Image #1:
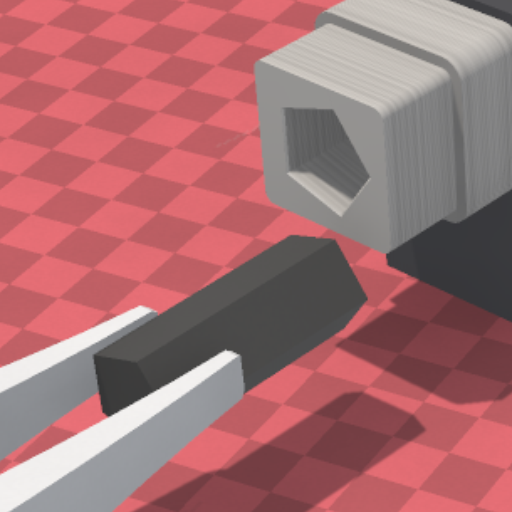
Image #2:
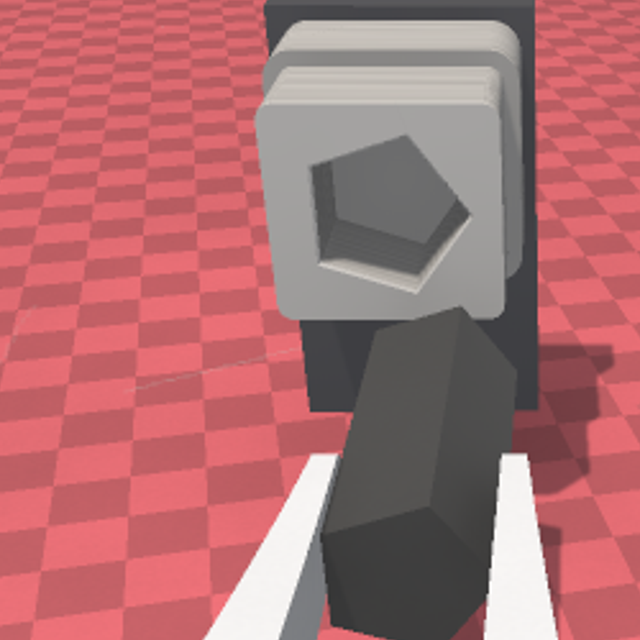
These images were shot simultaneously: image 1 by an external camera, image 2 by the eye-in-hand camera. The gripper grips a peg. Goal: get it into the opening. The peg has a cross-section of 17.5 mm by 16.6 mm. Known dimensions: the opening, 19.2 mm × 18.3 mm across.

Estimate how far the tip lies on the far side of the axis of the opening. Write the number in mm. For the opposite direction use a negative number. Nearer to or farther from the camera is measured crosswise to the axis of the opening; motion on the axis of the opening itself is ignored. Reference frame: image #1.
6
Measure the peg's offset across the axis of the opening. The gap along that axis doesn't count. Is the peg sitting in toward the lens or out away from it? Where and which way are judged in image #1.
out
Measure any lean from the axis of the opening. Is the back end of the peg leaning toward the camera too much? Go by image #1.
No
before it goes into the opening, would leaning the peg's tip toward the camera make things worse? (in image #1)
yes
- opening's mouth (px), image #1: [322, 157]
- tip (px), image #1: [326, 278]
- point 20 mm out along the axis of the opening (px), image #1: [232, 209]
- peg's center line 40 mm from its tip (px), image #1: [138, 397]
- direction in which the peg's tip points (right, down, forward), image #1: [0.62, -0.44, 0.65]
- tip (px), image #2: [441, 370]
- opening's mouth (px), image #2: [384, 216]
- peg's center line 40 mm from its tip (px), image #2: [405, 572]
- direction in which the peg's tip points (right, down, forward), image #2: [-0.01, -0.54, 0.84]
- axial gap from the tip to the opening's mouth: 7 mm
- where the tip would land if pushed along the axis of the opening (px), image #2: [444, 344]
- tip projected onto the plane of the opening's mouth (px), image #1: [357, 259]
